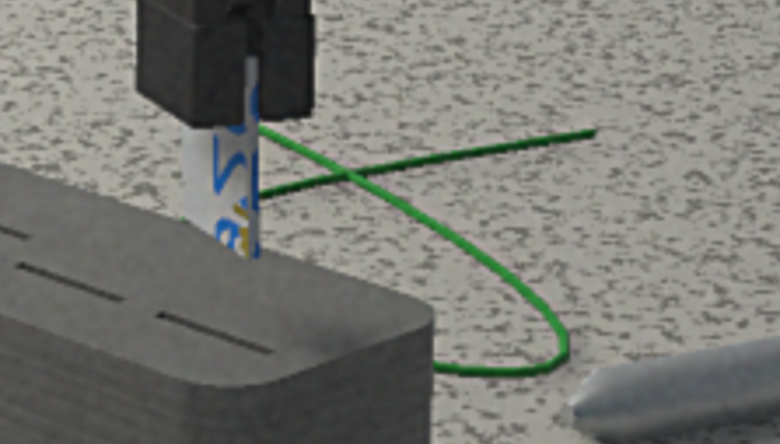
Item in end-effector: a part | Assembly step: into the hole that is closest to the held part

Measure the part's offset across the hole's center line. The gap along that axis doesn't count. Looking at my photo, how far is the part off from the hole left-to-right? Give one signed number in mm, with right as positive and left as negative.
+1 mm
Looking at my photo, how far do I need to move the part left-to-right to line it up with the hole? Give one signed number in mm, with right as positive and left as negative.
-1 mm
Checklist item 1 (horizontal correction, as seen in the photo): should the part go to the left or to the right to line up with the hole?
Left
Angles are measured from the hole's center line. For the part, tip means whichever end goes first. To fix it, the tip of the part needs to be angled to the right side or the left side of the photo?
It needs to be angled to the left side.
